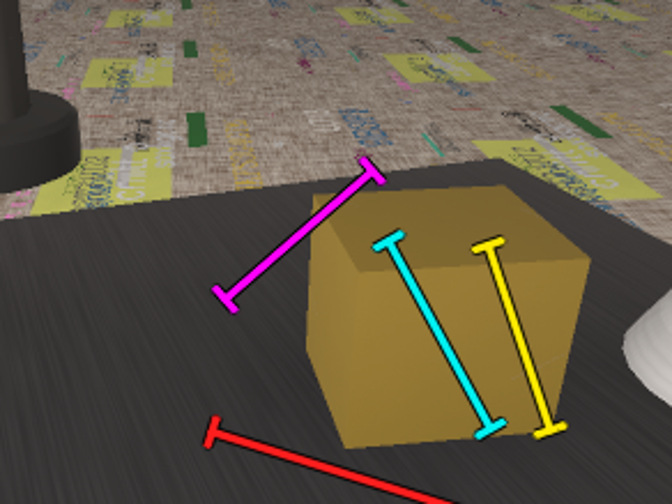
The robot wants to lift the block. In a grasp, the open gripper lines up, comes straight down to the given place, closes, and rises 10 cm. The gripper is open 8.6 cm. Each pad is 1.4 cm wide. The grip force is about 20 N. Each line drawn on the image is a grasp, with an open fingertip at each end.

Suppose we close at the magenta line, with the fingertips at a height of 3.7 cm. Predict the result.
It slips out as the fingers close.
